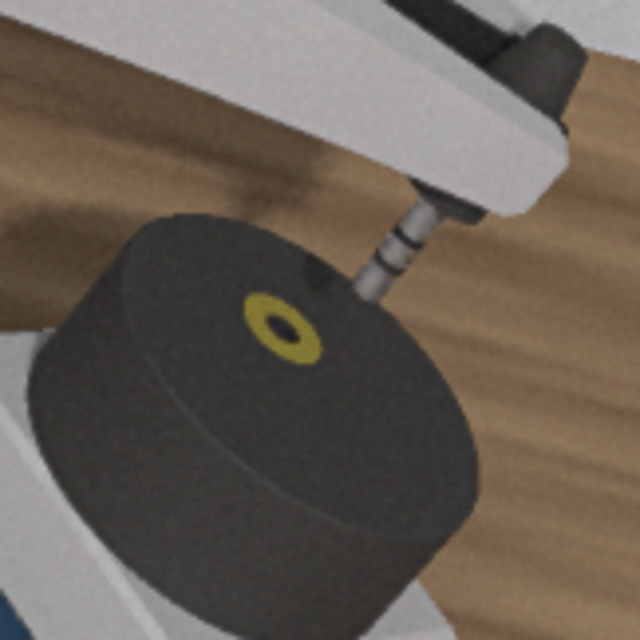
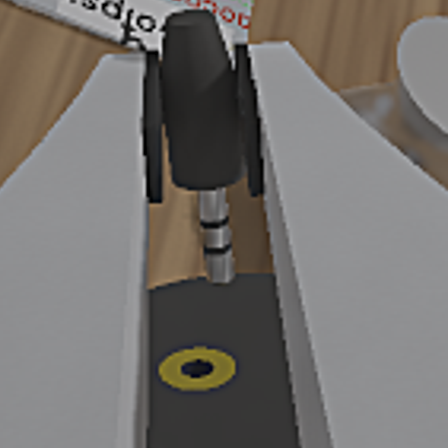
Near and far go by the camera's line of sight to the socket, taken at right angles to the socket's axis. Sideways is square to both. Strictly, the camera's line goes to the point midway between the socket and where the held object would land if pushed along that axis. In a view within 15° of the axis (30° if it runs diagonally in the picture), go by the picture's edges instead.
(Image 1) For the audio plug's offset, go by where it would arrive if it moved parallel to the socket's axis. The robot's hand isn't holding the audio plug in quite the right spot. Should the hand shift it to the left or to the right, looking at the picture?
It should shift it to the left.
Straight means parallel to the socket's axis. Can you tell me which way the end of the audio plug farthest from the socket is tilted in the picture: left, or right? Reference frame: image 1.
Left
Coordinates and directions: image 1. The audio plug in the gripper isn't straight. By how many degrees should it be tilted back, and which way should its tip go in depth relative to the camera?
3°, tip away from the camera
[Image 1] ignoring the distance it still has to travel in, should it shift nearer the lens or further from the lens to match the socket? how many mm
further from the lens, 2.1 mm
